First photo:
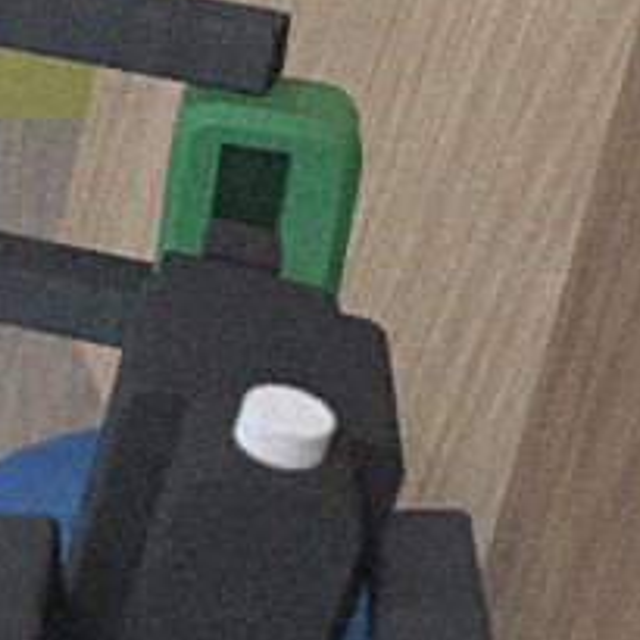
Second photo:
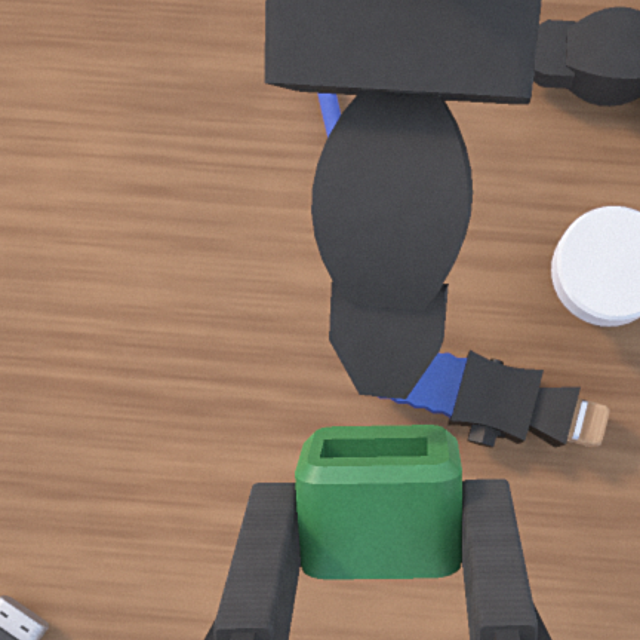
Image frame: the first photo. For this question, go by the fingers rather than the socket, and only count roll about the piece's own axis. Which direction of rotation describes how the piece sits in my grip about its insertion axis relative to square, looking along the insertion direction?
Clockwise
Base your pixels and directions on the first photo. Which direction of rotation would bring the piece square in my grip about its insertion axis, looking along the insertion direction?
Counterclockwise
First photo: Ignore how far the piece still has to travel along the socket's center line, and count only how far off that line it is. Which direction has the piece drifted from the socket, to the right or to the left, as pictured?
It has drifted to the left.
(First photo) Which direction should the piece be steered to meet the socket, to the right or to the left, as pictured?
It should be steered to the right.
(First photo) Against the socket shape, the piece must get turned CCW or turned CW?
CCW
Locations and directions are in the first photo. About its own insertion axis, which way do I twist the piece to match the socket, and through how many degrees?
Counterclockwise, through 7 degrees.
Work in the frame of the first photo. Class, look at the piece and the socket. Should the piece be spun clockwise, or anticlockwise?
anticlockwise
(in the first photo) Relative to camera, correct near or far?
Near
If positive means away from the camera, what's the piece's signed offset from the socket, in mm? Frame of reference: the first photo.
+2 mm
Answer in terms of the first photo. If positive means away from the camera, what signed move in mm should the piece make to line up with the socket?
-2 mm
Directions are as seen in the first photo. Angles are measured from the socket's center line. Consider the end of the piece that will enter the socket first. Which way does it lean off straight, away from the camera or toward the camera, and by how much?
Toward the camera, 5°
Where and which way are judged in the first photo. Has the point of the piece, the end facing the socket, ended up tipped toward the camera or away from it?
Toward the camera
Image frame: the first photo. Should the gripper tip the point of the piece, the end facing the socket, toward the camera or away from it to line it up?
Away from it
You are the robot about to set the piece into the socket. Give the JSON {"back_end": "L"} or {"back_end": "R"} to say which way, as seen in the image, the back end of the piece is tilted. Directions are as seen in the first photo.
{"back_end": "R"}
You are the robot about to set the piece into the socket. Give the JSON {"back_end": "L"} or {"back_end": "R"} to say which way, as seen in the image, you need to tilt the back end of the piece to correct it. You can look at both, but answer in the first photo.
{"back_end": "L"}
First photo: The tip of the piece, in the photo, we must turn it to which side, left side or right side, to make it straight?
right
